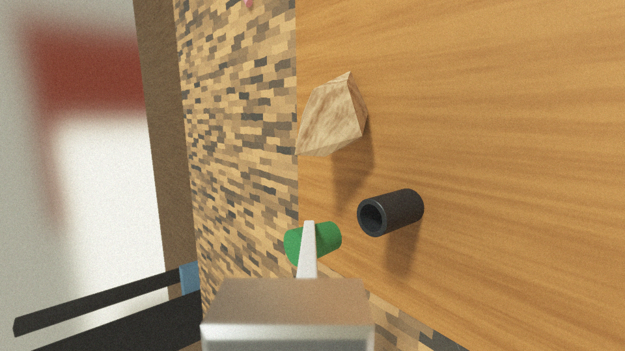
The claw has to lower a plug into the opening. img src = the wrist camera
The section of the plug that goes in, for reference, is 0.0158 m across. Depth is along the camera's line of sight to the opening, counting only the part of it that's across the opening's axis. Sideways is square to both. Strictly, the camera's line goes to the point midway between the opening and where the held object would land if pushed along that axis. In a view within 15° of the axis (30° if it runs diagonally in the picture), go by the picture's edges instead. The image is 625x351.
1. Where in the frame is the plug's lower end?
x=331, y=235
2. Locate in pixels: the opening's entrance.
x=370, y=218
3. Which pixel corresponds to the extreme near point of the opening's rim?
x=380, y=214
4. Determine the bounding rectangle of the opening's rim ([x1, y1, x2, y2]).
[360, 204, 382, 232]
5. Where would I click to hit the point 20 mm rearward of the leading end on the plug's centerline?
x=298, y=246
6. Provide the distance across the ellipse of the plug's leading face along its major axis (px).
29 px
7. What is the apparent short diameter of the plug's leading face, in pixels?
18 px
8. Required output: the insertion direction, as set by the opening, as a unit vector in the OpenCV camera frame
[0.78, -0.14, 0.61]
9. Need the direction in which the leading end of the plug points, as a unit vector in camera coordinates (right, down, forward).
[0.79, -0.14, 0.60]
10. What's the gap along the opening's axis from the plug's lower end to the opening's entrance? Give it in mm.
34.1 mm
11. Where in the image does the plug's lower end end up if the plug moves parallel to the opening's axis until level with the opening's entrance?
x=377, y=219
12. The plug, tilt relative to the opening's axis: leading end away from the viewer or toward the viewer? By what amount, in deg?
Toward, 1 degree
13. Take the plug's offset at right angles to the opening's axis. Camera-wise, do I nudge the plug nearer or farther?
farther
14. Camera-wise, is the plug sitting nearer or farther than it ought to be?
nearer
